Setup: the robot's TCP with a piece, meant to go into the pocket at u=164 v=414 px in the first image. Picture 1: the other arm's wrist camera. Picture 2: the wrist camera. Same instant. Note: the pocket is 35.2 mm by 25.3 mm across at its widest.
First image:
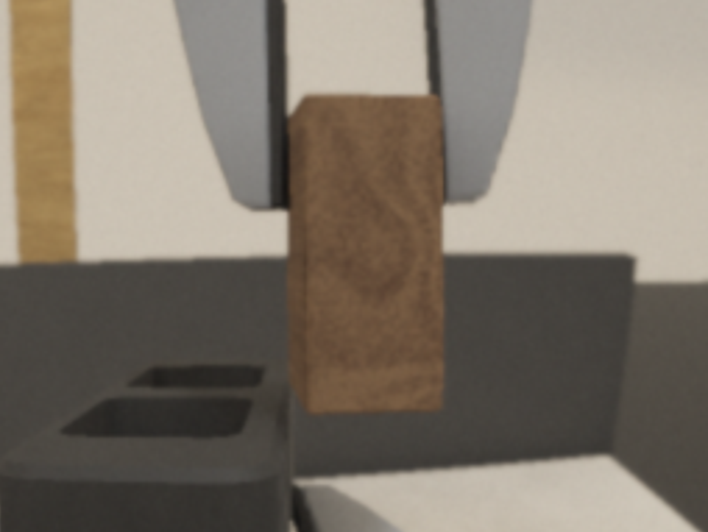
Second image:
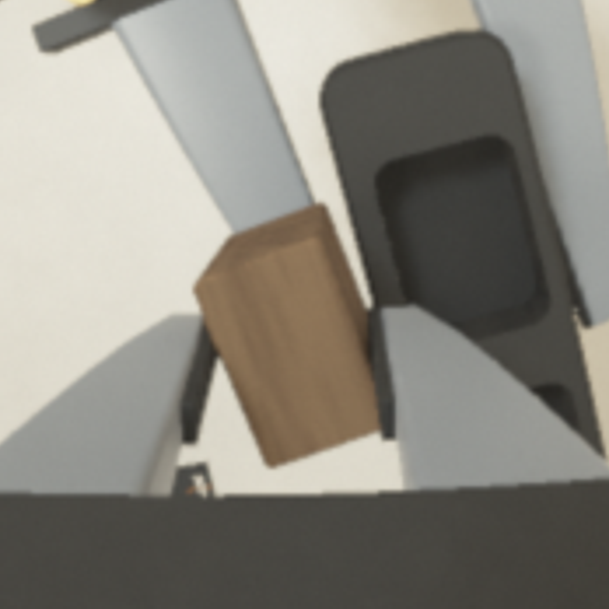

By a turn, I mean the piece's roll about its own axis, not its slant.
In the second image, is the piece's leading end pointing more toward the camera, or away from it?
away
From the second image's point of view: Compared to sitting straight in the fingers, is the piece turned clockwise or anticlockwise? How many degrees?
anticlockwise, 19.3°
